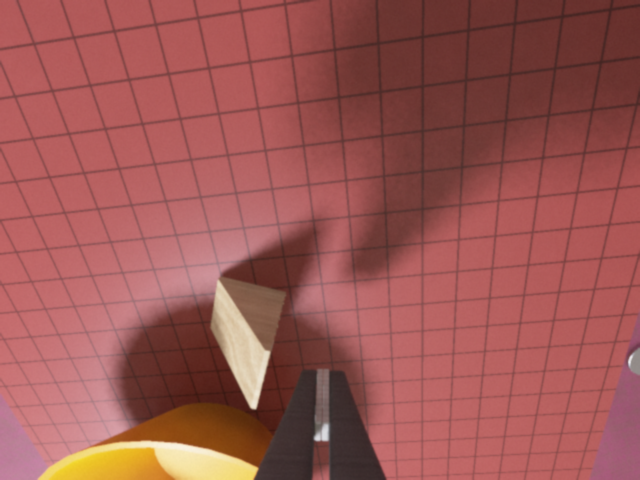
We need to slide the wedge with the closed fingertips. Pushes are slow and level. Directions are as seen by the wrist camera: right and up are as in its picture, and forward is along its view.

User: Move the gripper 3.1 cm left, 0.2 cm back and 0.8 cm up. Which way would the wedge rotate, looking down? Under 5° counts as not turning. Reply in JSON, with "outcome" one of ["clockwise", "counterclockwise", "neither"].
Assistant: {"outcome": "neither"}
